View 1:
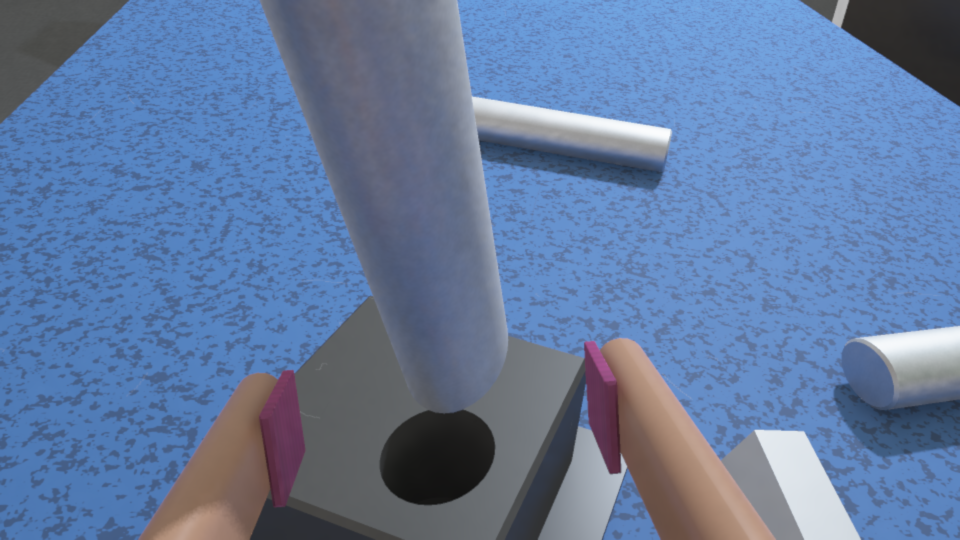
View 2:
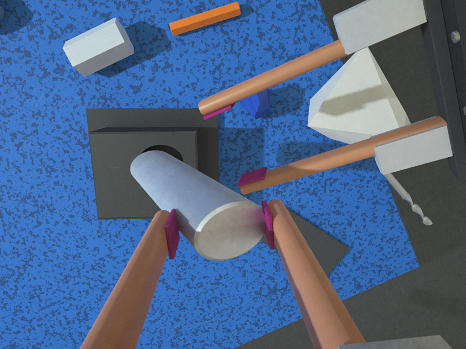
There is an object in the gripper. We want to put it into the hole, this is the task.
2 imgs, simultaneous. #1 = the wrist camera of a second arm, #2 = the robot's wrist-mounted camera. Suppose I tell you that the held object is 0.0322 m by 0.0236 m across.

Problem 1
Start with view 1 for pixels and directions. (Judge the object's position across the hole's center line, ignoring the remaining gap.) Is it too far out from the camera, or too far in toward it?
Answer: Too far in toward the camera, 1.2 mm.

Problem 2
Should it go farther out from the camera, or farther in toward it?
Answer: Farther out from the camera, 1.2 mm.

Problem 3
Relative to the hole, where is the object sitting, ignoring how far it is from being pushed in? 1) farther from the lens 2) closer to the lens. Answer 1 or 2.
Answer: 2

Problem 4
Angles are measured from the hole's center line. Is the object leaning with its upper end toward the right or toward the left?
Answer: Its upper end is leaning toward the left.

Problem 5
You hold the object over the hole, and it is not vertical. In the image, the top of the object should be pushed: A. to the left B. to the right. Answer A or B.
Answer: B

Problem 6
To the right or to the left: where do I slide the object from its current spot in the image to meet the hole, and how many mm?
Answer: To the left, 2.8 mm

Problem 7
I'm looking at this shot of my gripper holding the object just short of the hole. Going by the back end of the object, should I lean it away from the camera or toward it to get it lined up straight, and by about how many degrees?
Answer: Away from the camera, 24°

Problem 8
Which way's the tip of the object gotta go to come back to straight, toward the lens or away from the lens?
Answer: Toward

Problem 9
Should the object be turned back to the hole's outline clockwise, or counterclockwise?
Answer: clockwise

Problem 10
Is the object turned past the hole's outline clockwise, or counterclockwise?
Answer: counterclockwise
